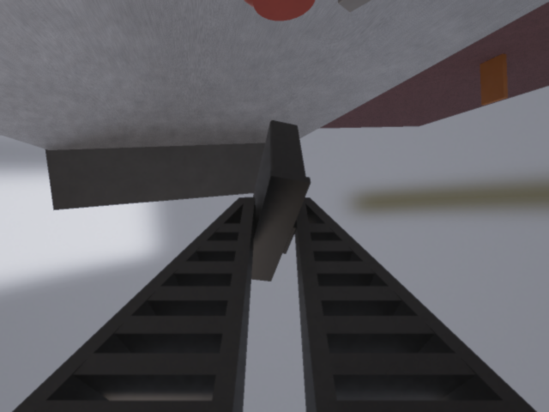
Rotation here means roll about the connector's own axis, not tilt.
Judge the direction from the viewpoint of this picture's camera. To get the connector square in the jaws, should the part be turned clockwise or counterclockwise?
Counterclockwise

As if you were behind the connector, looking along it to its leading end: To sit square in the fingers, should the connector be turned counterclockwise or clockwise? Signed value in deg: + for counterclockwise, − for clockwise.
+12.9
